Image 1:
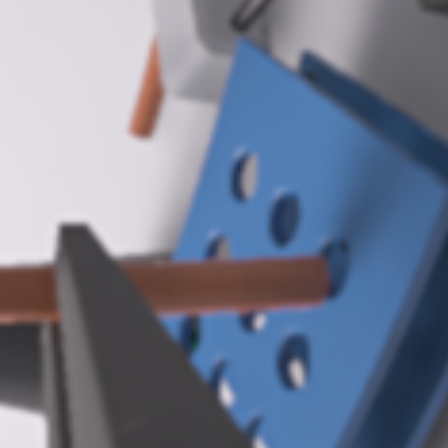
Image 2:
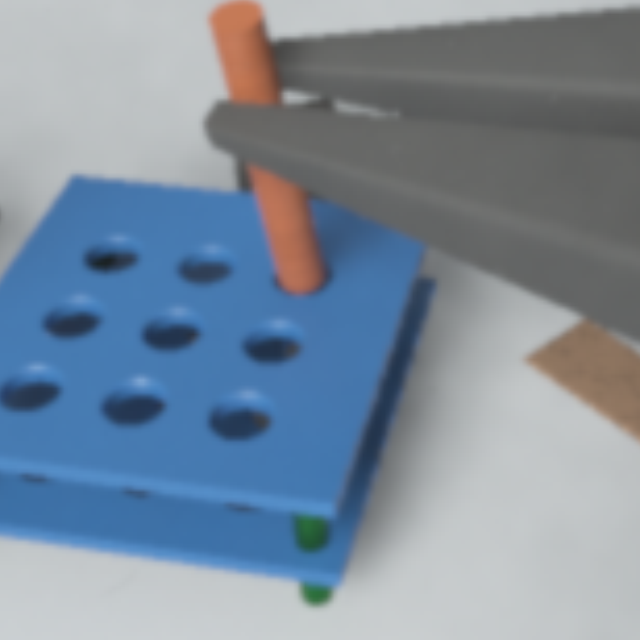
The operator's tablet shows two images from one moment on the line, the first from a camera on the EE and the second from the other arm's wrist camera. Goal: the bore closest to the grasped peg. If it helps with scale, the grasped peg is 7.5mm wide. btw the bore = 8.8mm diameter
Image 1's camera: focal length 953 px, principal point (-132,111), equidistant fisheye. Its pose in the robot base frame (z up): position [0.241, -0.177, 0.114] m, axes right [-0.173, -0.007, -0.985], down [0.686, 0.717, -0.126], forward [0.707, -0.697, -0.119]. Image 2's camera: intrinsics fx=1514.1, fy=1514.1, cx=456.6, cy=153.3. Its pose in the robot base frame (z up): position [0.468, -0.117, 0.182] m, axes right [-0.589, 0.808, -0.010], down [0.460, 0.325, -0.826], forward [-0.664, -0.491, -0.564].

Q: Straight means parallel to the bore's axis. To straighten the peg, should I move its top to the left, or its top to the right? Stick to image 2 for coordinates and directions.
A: Top to the right
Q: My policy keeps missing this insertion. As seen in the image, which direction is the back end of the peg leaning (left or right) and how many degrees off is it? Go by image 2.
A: Left, 7 degrees
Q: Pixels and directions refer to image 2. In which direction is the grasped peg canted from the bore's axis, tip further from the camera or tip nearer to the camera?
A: Further
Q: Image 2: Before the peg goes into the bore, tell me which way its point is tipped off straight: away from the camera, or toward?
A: Away
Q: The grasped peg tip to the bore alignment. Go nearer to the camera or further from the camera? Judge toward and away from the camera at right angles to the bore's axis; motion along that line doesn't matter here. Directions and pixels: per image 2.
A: Further
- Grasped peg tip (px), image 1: (317,280)
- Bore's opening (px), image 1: (330,267)
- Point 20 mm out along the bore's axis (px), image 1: (211,258)
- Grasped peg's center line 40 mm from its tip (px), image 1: (46,292)
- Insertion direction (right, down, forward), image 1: [0.98, 0.13, 0.12]
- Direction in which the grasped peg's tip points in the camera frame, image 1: [1.00, 0.00, 0.00]
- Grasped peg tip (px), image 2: (302,274)
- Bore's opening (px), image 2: (302,276)
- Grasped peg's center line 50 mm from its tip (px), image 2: (237,21)
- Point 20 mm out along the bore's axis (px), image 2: (293,172)
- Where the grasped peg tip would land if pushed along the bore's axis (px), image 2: (303,284)
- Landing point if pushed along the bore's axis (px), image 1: (327,281)
